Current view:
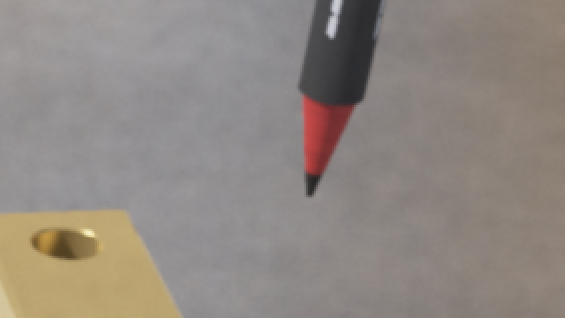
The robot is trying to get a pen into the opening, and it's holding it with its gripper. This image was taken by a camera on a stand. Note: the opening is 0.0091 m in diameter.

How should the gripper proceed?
Tilt the pen's rear end 3.9° left, pivoting on its leading end. Move the pen 30.6 mm left and 7.5 mm to the near side. Then push it straight in.
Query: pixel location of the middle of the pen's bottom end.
x=309, y=195
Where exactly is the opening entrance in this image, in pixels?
x=67, y=243
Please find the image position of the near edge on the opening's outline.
x=64, y=258
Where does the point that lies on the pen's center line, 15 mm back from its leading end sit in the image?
x=331, y=92
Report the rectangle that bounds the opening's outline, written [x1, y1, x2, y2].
[32, 227, 101, 259]
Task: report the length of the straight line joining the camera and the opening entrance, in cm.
44.3 cm
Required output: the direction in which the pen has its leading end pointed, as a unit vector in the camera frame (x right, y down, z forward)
[-0.08, 0.86, 0.51]
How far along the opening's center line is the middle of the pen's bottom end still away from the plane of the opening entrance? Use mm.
6.8 mm
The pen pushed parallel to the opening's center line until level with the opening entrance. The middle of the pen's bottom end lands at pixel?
x=303, y=241
